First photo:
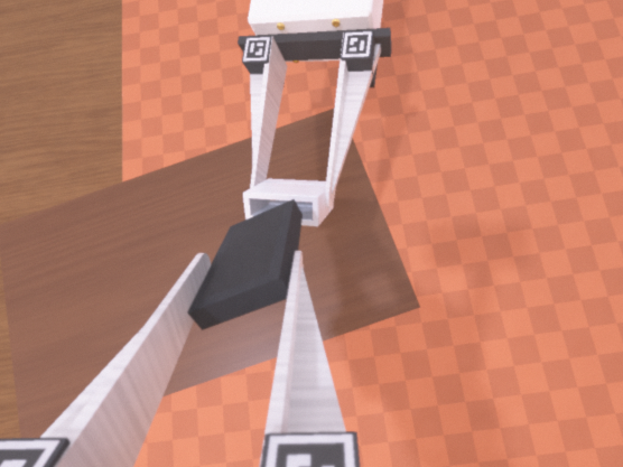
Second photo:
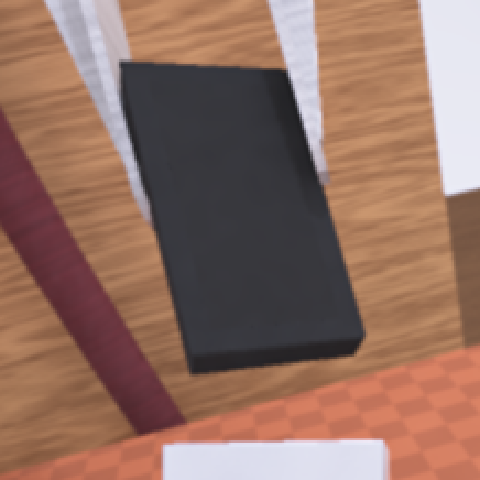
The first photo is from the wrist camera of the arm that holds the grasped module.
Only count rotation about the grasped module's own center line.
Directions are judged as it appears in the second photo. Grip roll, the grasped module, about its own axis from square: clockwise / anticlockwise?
clockwise
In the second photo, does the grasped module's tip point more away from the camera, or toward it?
toward
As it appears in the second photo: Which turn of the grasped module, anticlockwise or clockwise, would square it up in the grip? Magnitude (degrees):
anticlockwise, 23°
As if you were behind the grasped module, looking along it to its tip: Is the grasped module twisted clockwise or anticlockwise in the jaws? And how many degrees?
anticlockwise, 23°
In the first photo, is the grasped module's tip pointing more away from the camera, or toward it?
away
